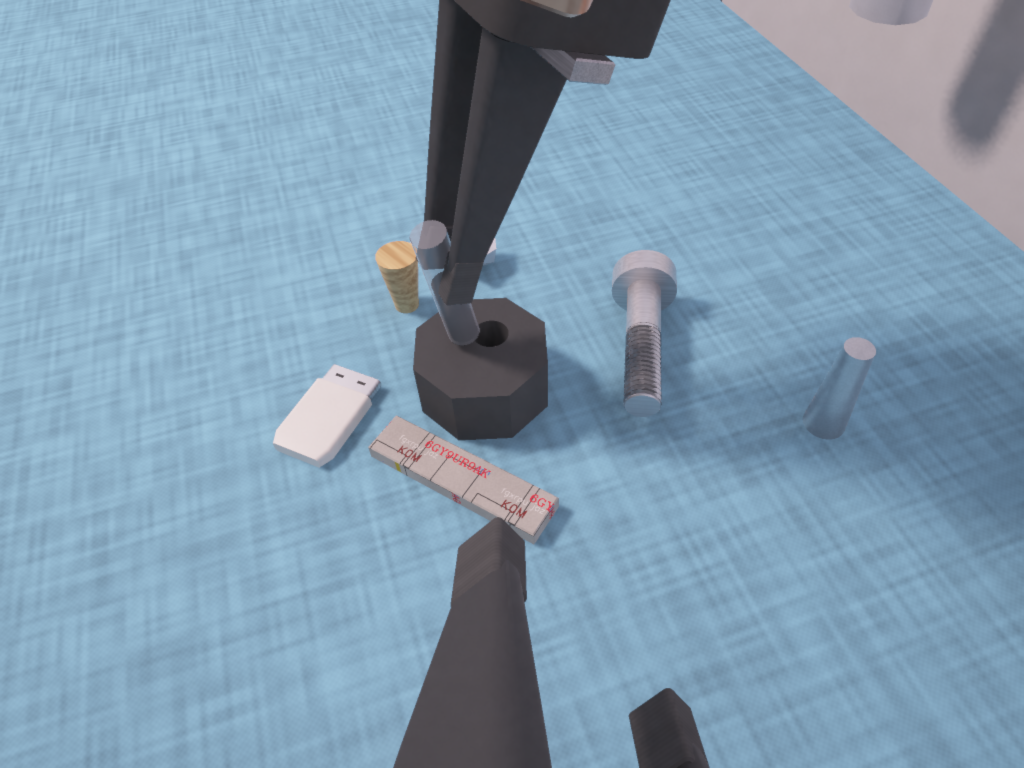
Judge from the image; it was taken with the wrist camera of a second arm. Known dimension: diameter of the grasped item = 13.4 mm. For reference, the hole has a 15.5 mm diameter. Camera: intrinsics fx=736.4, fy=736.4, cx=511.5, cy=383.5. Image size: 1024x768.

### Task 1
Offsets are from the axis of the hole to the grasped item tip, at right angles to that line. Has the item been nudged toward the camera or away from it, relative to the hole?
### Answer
Toward it
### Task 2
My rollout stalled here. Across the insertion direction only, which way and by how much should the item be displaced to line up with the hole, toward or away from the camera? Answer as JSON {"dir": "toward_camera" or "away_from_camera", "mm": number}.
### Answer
{"dir": "away_from_camera", "mm": 2.3}
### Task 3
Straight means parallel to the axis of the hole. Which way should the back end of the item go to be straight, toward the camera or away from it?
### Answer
Away from the camera, by 7.0°.
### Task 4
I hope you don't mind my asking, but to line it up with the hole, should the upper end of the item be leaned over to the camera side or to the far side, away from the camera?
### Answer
Far side
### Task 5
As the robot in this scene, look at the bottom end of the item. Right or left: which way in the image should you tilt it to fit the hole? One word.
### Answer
left
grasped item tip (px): (464, 333)
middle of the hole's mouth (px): (490, 333)
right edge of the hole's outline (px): (508, 331)
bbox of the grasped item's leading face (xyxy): [450, 322, 478, 345]
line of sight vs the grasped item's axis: 37.4°
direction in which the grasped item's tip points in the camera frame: [0.16, 0.51, 0.84]
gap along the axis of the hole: 4.2 mm
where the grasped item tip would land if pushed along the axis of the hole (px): (465, 340)
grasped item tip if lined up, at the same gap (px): (490, 326)
